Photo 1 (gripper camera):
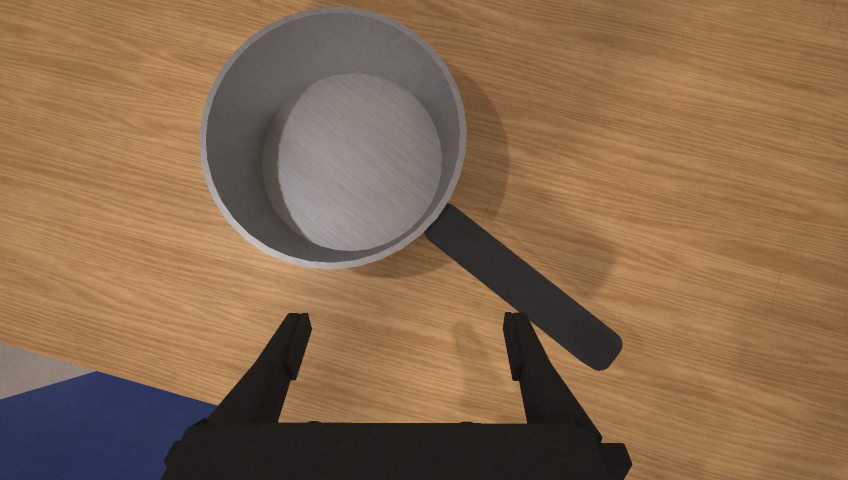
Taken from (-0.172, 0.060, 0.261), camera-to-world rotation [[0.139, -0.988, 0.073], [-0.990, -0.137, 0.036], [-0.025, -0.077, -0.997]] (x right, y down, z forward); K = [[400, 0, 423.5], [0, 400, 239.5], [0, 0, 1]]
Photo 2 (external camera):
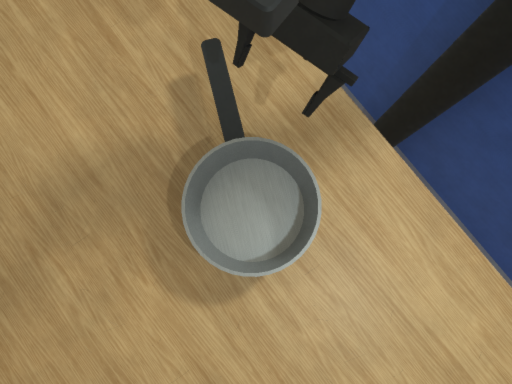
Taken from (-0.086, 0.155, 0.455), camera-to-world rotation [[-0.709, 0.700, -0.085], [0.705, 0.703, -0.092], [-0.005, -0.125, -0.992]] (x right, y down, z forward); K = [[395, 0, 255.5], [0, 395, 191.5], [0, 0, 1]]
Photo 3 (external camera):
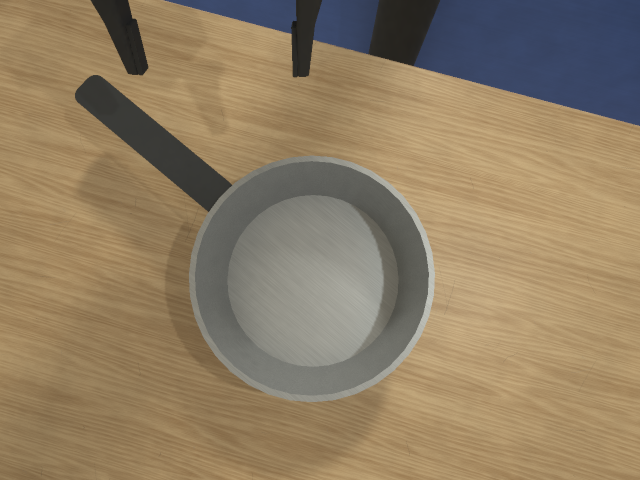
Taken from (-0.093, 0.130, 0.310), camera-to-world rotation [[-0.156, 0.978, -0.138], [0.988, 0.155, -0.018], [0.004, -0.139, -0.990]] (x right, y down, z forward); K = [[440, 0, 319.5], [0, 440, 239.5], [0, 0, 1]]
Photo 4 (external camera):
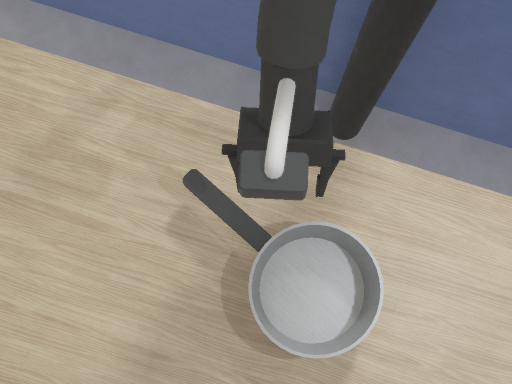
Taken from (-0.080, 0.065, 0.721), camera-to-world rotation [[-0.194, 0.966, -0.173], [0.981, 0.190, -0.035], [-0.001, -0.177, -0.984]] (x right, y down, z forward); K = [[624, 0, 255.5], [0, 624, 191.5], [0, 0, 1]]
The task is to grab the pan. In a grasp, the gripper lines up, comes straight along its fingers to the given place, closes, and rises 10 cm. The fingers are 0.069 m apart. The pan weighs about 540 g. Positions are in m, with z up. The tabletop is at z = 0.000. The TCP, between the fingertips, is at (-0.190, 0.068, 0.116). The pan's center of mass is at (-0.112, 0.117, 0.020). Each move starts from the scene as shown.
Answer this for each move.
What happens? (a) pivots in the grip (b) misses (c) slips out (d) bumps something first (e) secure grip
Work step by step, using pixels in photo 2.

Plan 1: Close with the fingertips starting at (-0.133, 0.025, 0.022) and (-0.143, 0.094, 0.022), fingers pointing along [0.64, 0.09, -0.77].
Open fingertips: (206, 130) and (255, 166)
Their height above the table: 0.022 m
Way in: a finger hits the pan at (276, 142).
Answer: d

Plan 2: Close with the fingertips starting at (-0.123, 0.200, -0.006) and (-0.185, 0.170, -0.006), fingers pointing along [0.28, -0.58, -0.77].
Open fingertips: (308, 247) and (326, 191)
Their height above the table: -0.006 m
Way in: a finger hits the table at (336, 191).
Answer: d
